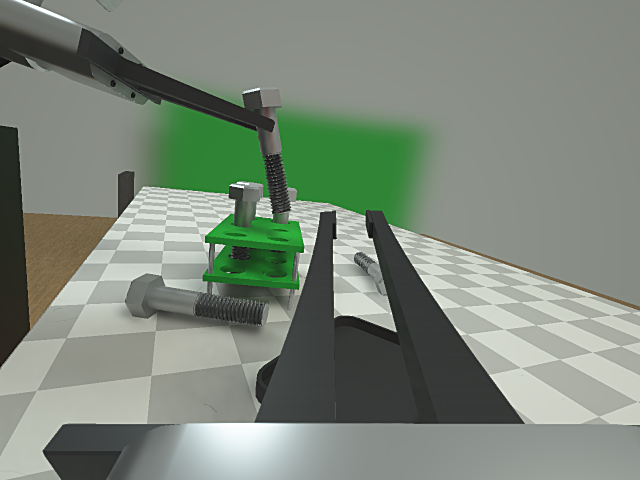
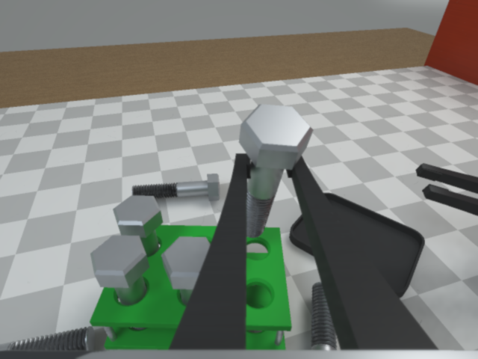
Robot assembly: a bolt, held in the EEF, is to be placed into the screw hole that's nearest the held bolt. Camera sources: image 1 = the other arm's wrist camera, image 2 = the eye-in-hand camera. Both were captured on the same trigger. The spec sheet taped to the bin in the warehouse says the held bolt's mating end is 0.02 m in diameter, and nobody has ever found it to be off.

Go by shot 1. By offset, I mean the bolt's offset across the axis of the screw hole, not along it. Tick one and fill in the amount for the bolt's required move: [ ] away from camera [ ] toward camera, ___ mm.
Toward camera, 4 mm
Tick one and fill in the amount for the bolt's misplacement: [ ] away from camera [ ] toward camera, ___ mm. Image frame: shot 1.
Away from camera, 4 mm
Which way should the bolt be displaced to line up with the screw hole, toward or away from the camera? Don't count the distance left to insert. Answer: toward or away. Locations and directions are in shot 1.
toward
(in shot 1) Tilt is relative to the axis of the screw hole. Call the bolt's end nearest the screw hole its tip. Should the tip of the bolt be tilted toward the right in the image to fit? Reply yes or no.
no
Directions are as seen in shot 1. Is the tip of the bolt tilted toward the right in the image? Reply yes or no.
yes
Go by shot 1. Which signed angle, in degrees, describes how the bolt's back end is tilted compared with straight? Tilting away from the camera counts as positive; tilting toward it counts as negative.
-4°
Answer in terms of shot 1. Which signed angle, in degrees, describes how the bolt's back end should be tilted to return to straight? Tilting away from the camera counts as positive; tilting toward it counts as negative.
+4°
